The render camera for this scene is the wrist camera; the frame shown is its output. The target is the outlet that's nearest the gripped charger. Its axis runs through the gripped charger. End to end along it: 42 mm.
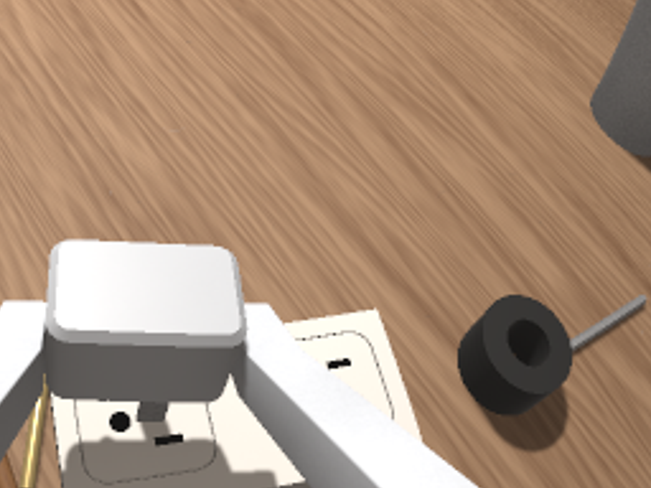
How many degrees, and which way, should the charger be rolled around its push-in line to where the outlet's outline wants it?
9.1° counterclockwise.
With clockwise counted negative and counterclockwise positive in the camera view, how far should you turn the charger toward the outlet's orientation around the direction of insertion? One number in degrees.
+9.1°
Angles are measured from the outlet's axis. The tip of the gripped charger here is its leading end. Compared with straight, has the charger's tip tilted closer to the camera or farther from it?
Closer to the camera.
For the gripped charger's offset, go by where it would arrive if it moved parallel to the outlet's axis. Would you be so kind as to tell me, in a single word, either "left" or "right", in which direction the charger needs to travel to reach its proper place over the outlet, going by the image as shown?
right
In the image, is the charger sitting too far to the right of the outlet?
No
